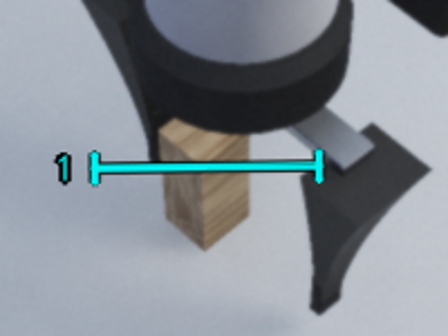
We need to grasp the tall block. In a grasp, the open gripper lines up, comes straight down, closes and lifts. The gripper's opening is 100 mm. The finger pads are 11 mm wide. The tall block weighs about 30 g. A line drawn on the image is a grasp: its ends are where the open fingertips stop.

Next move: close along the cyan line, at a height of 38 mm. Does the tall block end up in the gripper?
Yes.
